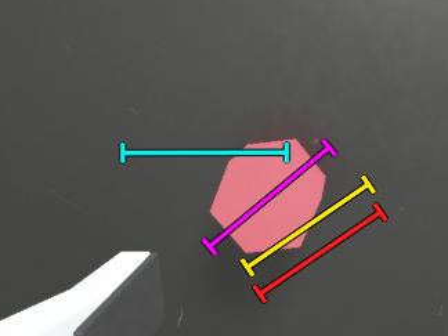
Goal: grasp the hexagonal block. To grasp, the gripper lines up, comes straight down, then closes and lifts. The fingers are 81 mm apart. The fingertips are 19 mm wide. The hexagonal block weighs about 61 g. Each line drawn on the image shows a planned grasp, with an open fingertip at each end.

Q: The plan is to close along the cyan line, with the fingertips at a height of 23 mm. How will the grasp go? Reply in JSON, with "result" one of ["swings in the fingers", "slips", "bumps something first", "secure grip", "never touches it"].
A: {"result": "bumps something first"}
